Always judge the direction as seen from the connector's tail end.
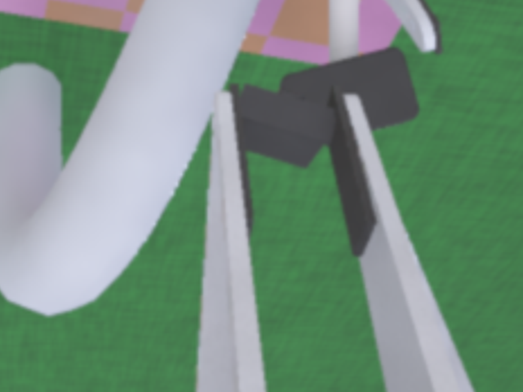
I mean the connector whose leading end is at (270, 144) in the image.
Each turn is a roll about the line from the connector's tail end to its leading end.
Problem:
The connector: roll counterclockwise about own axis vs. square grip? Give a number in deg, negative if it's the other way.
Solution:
-17

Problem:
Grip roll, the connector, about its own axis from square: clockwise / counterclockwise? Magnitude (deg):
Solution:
clockwise, 17°
